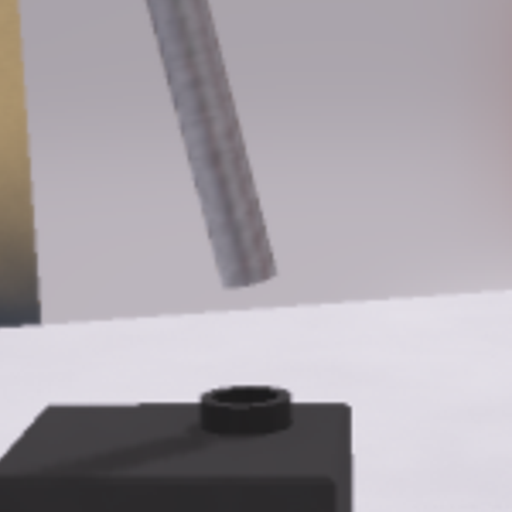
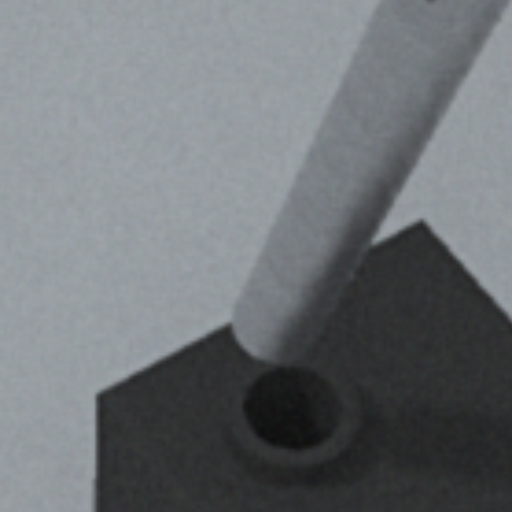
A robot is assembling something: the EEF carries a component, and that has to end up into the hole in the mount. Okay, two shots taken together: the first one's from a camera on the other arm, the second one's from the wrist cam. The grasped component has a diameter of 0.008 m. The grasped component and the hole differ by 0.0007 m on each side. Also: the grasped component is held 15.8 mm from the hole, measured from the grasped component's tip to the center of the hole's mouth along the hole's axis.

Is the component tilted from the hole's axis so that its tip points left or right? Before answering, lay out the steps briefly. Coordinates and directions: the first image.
Tip at [249, 280]
30 mm back along its center line: [193, 64]
If it were straight, that would be at [242, 58]
The difference has a component of 48.7 px left
At about 7.49 px/mm, that's 48.7 / 7.49 = 6.5 mm
Its top leans asin(6.5 / 30) = 13° that way, so its tip points right
Answer: right
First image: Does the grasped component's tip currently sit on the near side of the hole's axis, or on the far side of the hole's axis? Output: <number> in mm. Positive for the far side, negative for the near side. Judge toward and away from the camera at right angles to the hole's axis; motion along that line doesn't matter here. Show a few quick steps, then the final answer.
The first image: tip at [249, 280], hole at [245, 396]
The second image: tip at [275, 322], hole at [292, 408]
Let g be the gap along the axis, d the offset away from the first image's camera, and s the offset to the right in the first image
s ≈ 1.2 mm
In the first image it looks 16.0 mm out along the axis: 0.97 g + 0.23 d = 16.0
In the second image it looks 7.4 mm out along the axis: 0.54 g - 0.64 d + 0.55 s = 7.4
Solving: g = 15.8 mm, d = 2.8 mm
Answer: 2.8
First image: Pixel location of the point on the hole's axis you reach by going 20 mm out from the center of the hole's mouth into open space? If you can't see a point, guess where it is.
[240, 253]
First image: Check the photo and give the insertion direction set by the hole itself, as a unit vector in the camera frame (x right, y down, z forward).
[0.01, 0.95, 0.30]
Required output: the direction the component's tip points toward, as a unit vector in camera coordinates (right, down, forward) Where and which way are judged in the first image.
[0.23, 0.92, 0.30]
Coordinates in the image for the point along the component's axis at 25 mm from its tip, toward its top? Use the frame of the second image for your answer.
[342, 193]
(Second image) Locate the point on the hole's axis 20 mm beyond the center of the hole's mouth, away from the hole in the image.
[311, 287]
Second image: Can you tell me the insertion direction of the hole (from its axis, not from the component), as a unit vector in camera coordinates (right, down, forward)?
[0.00, 0.54, 0.84]
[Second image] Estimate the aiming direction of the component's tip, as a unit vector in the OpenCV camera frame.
[-0.13, 0.38, 0.92]
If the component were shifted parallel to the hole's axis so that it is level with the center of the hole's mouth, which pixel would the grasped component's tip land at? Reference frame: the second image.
[262, 415]
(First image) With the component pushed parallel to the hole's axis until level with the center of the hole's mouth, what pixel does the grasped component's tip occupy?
[253, 391]
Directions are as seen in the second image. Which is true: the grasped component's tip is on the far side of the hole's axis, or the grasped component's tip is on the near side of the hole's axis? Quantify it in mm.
near side, 1.3 mm
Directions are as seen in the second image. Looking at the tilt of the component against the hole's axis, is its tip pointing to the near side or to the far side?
far side
